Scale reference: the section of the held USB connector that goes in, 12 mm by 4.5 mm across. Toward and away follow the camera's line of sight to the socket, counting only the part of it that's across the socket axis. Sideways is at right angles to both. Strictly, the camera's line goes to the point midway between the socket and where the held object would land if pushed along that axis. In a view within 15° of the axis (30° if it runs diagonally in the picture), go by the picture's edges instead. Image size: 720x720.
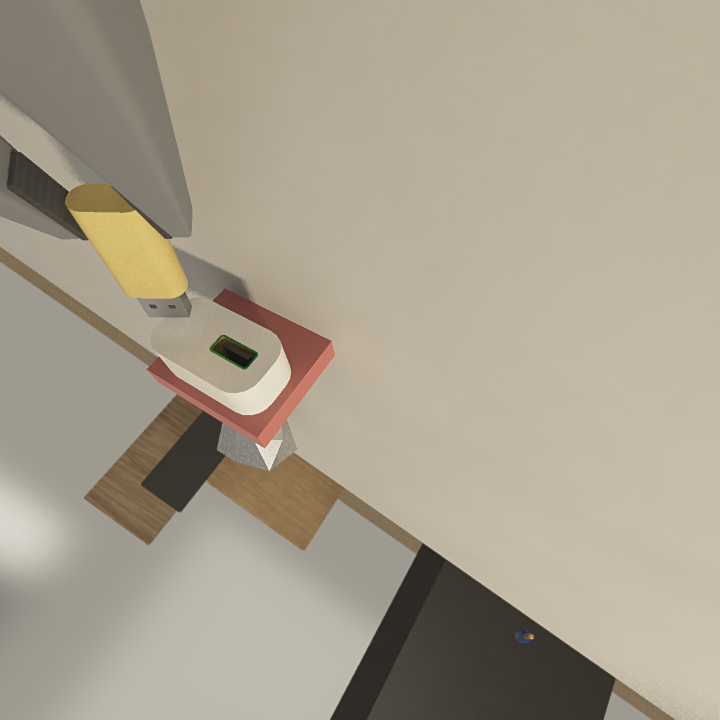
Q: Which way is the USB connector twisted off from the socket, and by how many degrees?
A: Counterclockwise, 33°
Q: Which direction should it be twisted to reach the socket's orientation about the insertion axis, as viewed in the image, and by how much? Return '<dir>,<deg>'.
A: clockwise,33
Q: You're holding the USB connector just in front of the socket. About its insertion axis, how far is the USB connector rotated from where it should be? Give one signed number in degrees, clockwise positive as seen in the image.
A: -33°
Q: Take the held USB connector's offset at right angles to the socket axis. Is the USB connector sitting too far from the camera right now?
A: Yes
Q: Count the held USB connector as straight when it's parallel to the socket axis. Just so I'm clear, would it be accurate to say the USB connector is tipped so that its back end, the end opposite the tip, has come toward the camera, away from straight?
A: Yes
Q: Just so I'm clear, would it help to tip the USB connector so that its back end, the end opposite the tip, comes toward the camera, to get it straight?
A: No
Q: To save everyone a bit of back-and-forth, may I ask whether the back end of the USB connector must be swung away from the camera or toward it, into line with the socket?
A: Away
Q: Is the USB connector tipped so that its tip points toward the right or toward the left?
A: Its tip points toward the left.
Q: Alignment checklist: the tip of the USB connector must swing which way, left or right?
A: right
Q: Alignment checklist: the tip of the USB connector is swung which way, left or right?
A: left
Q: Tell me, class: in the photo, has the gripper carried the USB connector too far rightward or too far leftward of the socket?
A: It has carried it too far leftward.
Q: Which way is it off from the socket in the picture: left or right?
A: Left
